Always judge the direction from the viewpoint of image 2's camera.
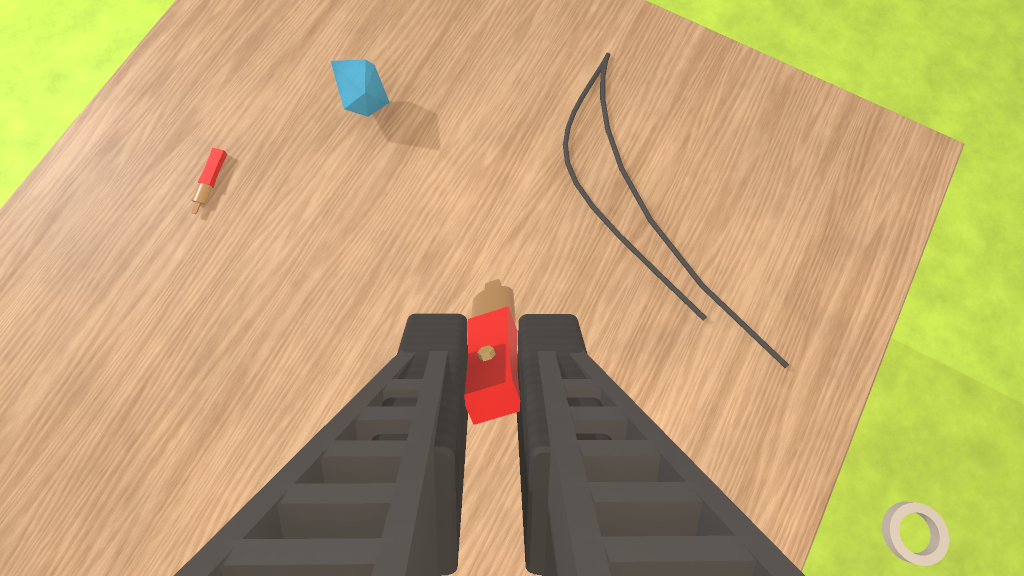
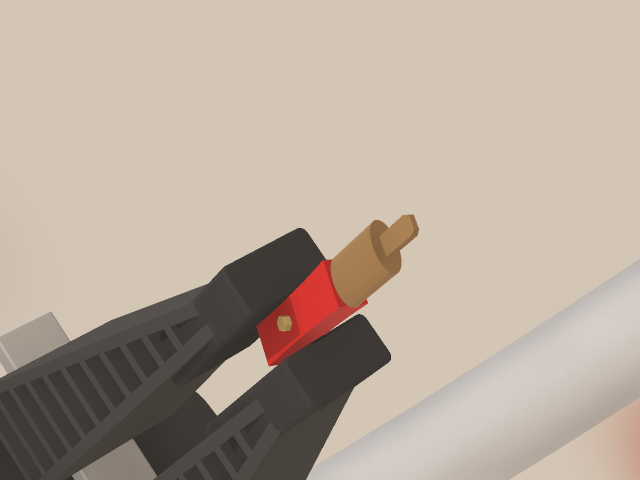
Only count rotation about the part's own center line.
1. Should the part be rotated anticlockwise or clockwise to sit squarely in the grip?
anticlockwise

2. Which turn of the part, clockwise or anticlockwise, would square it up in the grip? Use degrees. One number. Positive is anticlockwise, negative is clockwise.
+20

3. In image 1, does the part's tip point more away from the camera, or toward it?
away
